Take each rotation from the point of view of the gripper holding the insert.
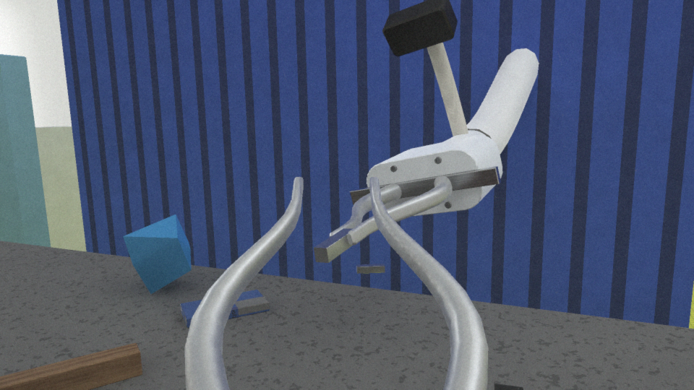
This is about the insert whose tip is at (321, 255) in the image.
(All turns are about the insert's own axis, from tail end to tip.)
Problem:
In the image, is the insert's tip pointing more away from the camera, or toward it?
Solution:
toward
